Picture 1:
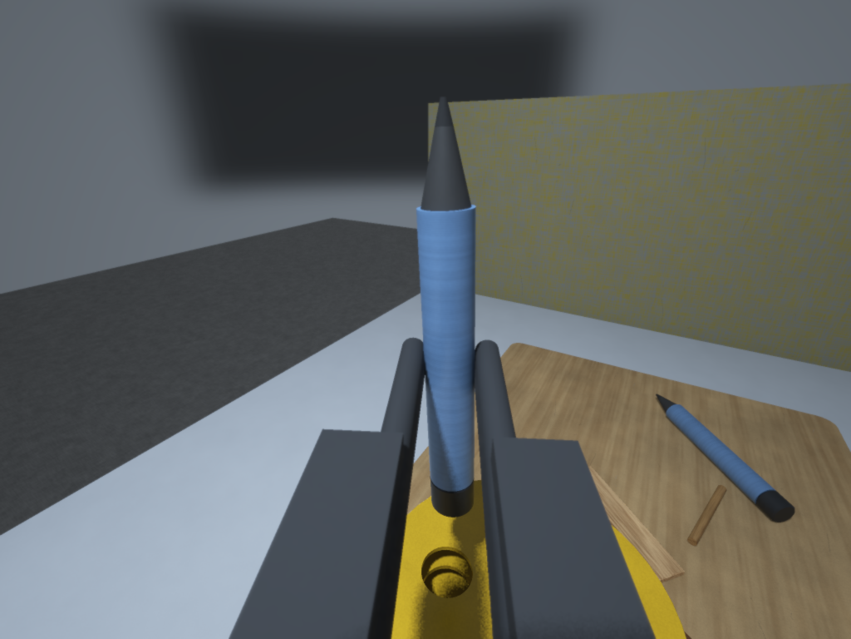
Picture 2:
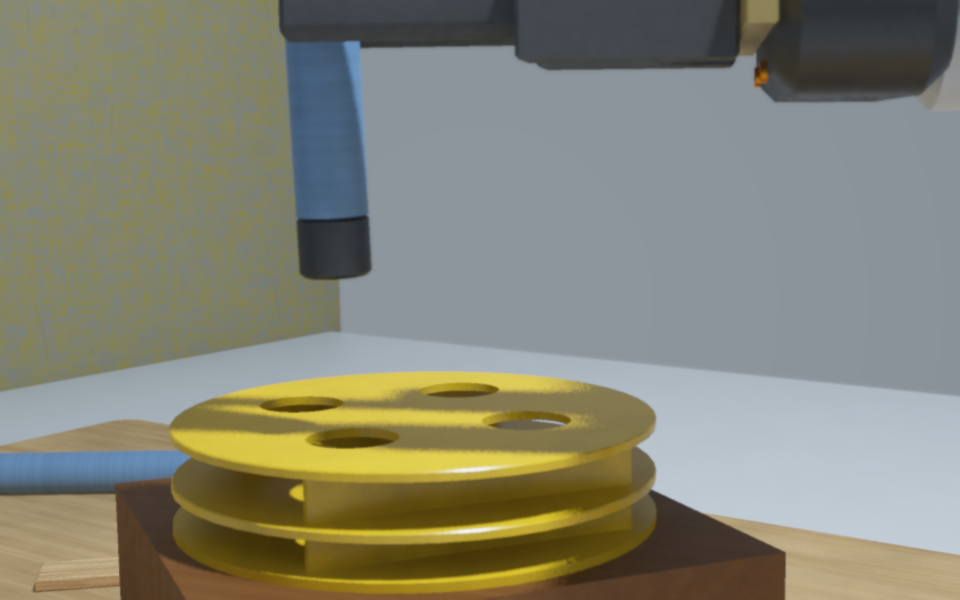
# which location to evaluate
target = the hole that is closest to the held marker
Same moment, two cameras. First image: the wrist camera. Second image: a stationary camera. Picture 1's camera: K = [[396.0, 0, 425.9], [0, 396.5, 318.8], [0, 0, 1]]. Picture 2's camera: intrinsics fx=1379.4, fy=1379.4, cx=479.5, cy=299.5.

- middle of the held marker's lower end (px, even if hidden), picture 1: (452, 500)
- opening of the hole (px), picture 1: (446, 570)
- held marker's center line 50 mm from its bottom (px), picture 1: (450, 400)
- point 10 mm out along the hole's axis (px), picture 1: (447, 556)
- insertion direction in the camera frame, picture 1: [0.00, 0.91, 0.42]
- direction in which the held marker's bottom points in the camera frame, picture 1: [0.04, 0.92, 0.40]
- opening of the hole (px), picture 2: (352, 438)
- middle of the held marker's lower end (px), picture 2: (336, 275)
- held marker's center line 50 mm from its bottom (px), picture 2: (323, 67)
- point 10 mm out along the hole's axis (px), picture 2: (351, 398)
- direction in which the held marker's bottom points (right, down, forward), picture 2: [0.04, 0.99, 0.16]
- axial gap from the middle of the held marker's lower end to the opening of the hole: 40 mm
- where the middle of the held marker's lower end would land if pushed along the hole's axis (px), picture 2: (340, 436)
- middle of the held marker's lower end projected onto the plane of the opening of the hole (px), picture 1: (450, 563)
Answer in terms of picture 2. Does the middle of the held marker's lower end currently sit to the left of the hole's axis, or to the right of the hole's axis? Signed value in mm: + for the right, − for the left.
-3
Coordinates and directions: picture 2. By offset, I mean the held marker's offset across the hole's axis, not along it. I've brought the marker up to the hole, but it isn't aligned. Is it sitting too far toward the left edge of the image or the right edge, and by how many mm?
The left edge, 3 mm
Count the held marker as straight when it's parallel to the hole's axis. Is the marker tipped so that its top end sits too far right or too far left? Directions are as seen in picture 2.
left
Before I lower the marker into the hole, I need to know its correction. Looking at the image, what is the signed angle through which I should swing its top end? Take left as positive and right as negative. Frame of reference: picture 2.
-1.8°
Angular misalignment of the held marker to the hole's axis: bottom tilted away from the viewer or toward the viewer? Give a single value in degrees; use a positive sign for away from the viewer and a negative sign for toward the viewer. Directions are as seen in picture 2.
2.1
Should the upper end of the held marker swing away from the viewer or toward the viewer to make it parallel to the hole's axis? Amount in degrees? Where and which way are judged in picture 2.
away, 2.1°
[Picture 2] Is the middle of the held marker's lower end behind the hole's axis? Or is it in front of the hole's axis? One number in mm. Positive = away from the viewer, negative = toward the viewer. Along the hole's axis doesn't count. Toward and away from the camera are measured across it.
2
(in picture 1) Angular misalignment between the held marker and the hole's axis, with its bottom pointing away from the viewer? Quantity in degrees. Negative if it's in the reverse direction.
-1.2
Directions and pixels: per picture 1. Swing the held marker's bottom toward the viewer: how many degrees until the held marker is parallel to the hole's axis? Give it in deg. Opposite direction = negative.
-1.2
